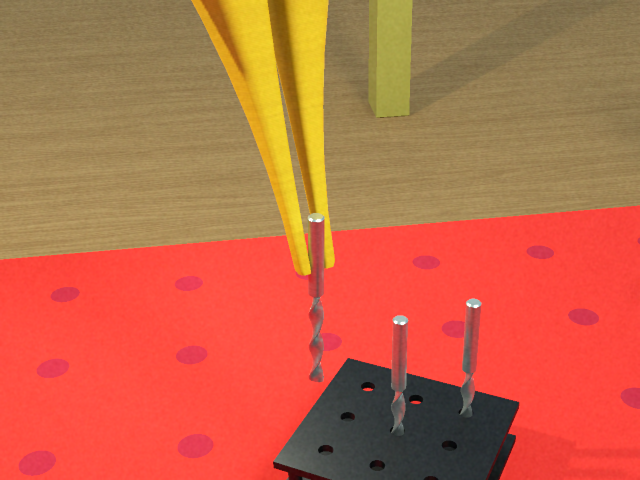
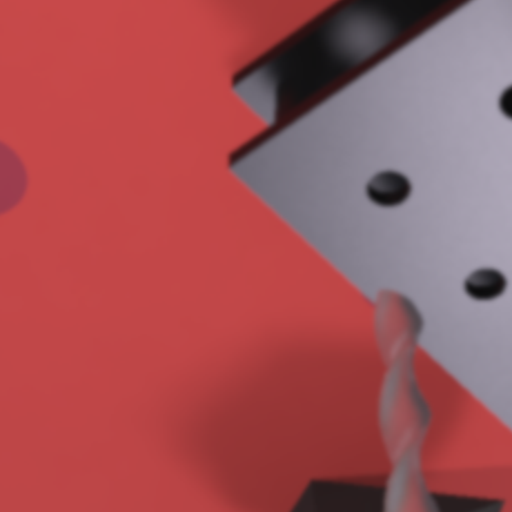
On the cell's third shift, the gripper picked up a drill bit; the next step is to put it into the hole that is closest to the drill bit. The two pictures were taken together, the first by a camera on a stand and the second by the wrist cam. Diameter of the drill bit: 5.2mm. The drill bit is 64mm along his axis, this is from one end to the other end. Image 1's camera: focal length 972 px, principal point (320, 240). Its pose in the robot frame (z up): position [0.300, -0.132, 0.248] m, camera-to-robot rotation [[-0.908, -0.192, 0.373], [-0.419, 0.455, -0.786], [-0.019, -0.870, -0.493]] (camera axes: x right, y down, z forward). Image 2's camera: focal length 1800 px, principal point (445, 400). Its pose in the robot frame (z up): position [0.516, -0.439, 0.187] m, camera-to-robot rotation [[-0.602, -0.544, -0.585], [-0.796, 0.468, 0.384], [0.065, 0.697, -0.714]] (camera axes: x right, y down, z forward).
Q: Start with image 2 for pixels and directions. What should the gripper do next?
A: Swing the drill bit's tail end 2° closer to the camera, pivoting on its leading end. Move the drill bit 6 mm farther from the camera. Then push it straight in.
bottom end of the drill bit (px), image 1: (316, 379)
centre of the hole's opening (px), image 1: (325, 450)
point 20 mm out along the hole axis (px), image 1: (324, 404)
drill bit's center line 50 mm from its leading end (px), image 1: (316, 254)
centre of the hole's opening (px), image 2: (388, 189)
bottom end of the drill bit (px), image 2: (397, 302)
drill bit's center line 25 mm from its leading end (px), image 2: (410, 484)
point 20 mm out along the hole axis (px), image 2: (396, 301)
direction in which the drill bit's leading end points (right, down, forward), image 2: [-0.07, -0.73, 0.68]
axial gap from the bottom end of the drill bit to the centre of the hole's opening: 27 mm
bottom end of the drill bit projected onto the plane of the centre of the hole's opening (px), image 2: (386, 149)
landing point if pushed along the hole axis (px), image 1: (317, 440)
